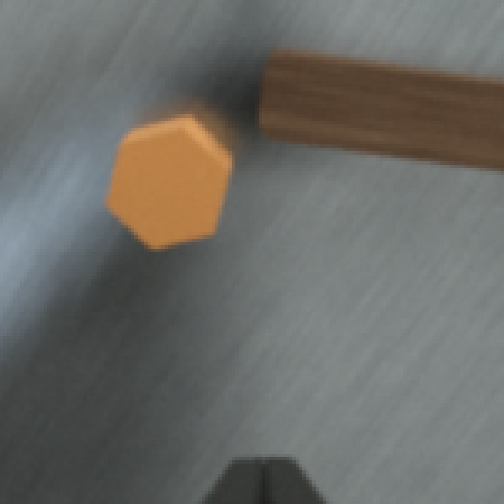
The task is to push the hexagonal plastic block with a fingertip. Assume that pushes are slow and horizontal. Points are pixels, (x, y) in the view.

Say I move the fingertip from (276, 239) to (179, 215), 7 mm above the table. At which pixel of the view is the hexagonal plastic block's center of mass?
(171, 180)

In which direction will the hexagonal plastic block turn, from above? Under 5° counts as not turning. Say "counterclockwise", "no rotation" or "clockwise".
clockwise
